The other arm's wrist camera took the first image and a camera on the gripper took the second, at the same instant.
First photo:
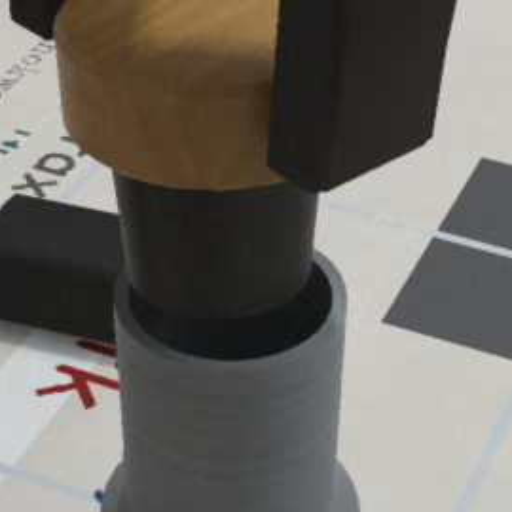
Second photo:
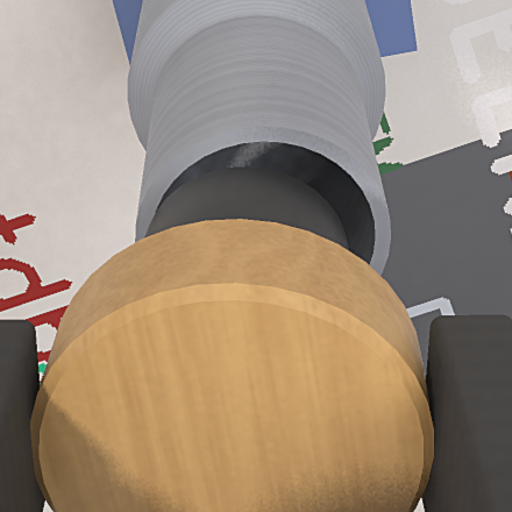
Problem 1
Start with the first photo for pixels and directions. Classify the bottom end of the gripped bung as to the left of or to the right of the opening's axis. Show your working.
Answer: Leading end at [219, 265], opening at [230, 294]
Gap along the axis ≈ 3.4 mm
Pushed straight in, it lands at [219, 286]
Its miss has a component of 11.3 px left
Scale that way ≈ 7.78 px/mm
Offset = 11.3 / 7.78 = 1.5 mm
=> Left
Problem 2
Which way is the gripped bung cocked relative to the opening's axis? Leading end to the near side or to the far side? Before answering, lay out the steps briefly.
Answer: Leading end at [219, 265]
30 mm back along its center line: [214, 46]
If it were straight, that would be at [218, 52]
The difference has a component of 6.7 px to the far side
At about 4.44 px/mm, that's 6.7 / 4.44 = 1.5 mm
Its tail end leans asin(1.5 / 30) = 3° that way, so its leading end points to the near side
=> Near side
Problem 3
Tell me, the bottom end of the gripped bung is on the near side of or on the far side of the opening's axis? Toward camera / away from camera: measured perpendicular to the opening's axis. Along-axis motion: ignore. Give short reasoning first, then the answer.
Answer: The first photo: leading end at [219, 265], opening at [230, 294]
The second photo: leading end at [246, 257], opening at [264, 240]
Let g be the gap along the axis, d the offset away from the first photo's camera, and s the offset to the right in the first photo
s ≈ -1.4 mm
In the first photo it looks 3.6 mm out along the axis: 0.79 g + 0.62 d = 3.6
In the second photo it looks 1.8 mm out along the axis: 0.54 g - 0.61 d - 0.58 s = 1.8
Solving: g = 3.4 mm, d = 1.4 mm
=> Far side
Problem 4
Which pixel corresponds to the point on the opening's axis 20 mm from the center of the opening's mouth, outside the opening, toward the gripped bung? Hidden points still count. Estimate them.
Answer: [230, 161]
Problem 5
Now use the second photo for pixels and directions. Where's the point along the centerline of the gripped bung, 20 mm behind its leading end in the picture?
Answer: [239, 364]
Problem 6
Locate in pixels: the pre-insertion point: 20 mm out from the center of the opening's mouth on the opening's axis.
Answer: [268, 345]
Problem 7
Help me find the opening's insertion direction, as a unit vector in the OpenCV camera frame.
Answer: [-0.07, -0.47, 0.88]
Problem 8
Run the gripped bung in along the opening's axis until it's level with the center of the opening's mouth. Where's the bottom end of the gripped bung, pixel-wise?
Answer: [246, 241]
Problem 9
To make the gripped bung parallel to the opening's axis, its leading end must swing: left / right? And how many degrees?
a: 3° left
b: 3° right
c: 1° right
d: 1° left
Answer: a
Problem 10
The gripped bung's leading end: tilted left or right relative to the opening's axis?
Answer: Right
